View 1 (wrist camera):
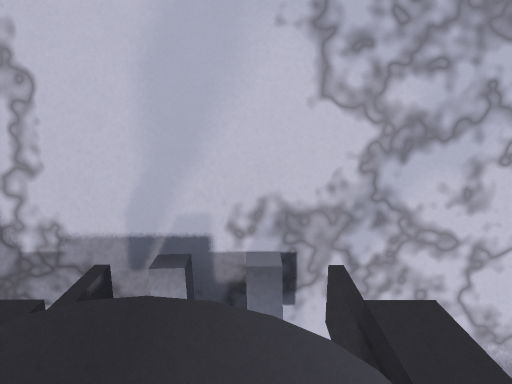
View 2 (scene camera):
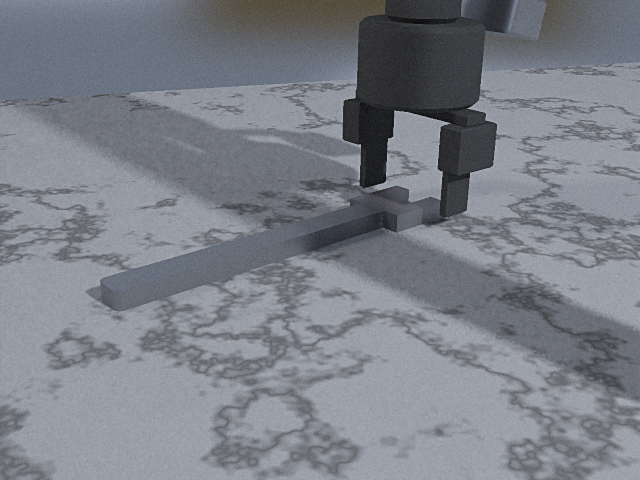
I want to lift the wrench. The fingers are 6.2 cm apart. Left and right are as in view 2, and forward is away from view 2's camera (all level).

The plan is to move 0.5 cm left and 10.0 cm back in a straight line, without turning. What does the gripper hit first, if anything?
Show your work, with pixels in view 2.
Path of the gripper's tip: [410, 199] to [421, 266]
Height above the table: 0.8 cm to 0.8 cm
After 1.6 cm, a finger hits the wrench at [385, 188].
Answer: The wrench
